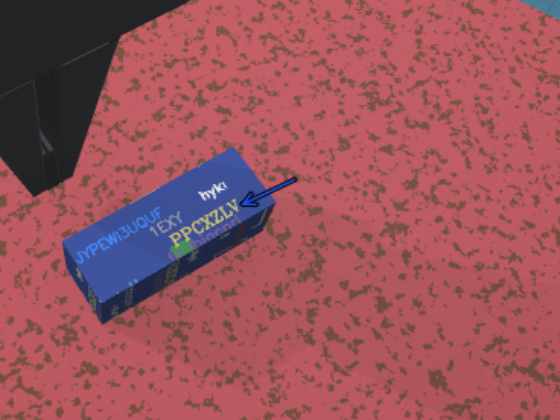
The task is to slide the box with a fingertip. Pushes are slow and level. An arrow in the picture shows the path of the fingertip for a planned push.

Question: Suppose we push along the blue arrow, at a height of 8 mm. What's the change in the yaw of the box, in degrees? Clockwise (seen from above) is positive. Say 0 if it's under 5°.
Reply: 0
